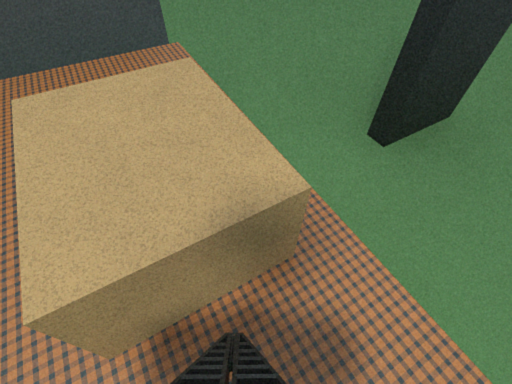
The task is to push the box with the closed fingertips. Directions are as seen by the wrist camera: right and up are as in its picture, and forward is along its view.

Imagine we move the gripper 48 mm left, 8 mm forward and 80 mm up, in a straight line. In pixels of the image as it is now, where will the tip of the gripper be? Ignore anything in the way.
(154, 193)

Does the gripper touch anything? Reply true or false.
true

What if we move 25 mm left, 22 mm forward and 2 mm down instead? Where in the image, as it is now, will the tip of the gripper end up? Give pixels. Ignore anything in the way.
(198, 321)

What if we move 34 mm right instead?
(294, 337)
